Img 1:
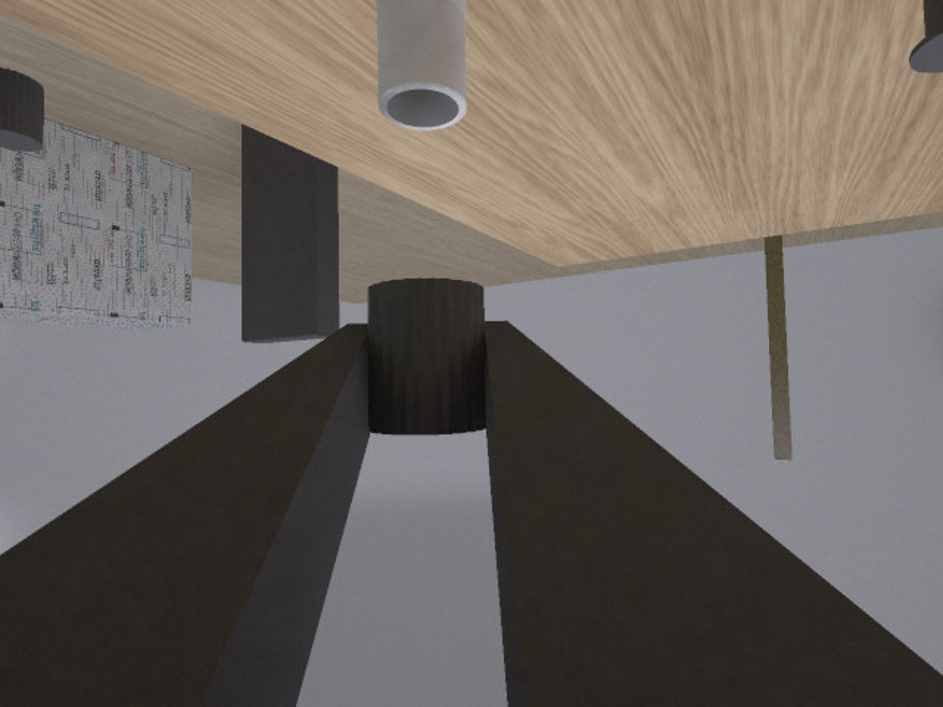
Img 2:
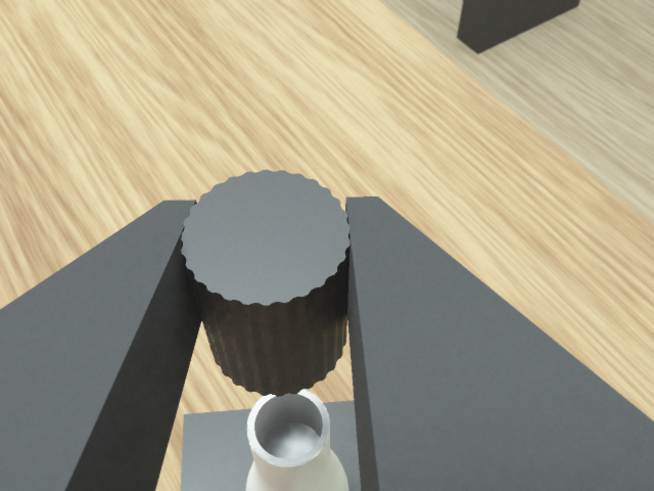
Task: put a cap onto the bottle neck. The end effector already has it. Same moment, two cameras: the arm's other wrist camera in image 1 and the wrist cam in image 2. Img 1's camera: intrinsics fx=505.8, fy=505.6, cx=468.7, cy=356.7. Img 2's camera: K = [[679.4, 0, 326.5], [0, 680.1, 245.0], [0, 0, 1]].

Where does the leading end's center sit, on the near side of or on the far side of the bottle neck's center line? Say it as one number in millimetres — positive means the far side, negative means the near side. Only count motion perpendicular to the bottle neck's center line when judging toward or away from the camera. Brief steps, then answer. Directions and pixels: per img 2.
Img 2: leading end at (278, 332), bottle neck at (288, 425)
Img 1: leading end at (426, 289), bottle neck at (422, 109)
Let g be the gap along the axis, d the offset away from img 2's camera, and s the offset to the right in img 2
s ≈ 0.3 mm
In img 2 it looks 14.4 mm out along the axis: 0.37 g + 0.93 d = 14.4
In img 1 it looks 30.7 mm out along the axis: 0.88 g + 0.47 d + 0.1 s = 30.7
Solving: g = 33.8 mm, d = 2.1 mm
Answer: 2.1
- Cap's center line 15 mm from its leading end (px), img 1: (427, 368)
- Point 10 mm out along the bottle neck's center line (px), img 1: (423, 161)
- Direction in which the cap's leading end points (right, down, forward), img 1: [-0.02, -1.00, 0.04]
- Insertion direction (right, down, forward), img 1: [-0.02, -1.00, 0.04]
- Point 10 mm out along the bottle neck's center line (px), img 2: (285, 404)
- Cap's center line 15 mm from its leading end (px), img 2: (272, 280)
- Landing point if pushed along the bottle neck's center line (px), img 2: (289, 415)
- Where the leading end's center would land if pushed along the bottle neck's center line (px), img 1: (423, 115)

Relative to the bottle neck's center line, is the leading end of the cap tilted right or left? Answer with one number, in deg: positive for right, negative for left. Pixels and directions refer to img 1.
0
